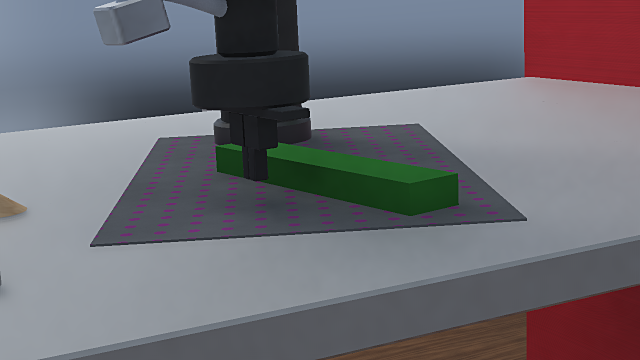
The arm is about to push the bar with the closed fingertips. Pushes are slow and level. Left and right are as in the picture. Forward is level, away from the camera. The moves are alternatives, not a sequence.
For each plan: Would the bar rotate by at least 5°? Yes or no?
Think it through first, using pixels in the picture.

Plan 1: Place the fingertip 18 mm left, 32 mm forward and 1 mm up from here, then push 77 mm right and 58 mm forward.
Center of mass: [324, 172]
Path: [232, 170] to [341, 151]
Looking along the push, its line passes 37 mm left of the center of mass.
Pushing on the left turns it clockwise.
Answer: Yes

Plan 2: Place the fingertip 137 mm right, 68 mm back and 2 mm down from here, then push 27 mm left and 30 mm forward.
Center of mass: [324, 172]
Path: [477, 193] to [426, 185]
The line of the push goes through the center of mass.
That leaves almost no lever to turn it.
Answer: No
